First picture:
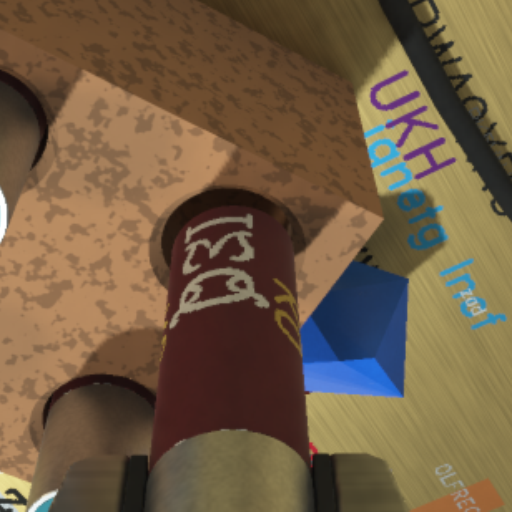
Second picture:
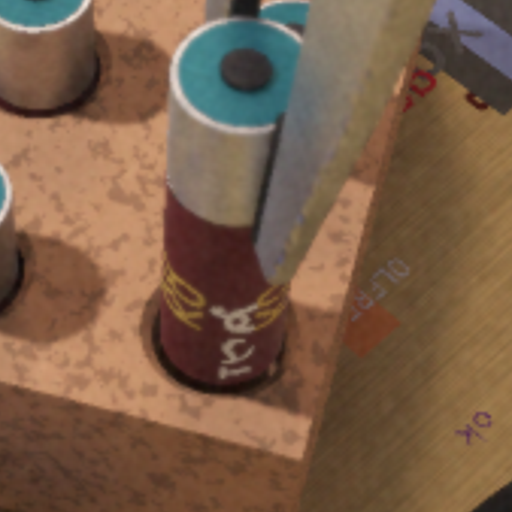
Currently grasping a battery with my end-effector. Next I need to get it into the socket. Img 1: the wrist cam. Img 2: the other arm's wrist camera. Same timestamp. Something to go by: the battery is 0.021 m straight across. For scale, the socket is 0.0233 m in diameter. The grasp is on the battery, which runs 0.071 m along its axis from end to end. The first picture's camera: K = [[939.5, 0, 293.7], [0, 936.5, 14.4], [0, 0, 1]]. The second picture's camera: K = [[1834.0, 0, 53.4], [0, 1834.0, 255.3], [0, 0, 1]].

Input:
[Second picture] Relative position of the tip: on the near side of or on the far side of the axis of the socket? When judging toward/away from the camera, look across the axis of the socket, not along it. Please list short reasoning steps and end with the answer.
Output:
The second picture: tip at (221, 331), socket at (219, 330)
The first picture: tip at (233, 255), socket at (227, 250)
Let g be the gap along the axis, d the offset away from the second picture's camera, and s the offset to the right in the second picture
s ≈ 0.3 mm
In the second picture it looks -0.2 mm out along the axis: 0.51 g + 0.86 d = -0.2
In the first picture it looks 0.7 mm out along the axis: 0.61 g - 0.26 d - 0.75 s = 0.7
Solving: g = 1.1 mm, d = -0.9 mm
Answer: near side
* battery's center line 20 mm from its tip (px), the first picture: (232, 337)
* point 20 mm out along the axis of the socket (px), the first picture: (225, 331)
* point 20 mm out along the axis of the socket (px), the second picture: (225, 267)
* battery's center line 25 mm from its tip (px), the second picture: (228, 251)
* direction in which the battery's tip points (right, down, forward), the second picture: [0.03, 0.55, 0.84]
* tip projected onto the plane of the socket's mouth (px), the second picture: (220, 335)
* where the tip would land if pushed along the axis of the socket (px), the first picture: (233, 250)
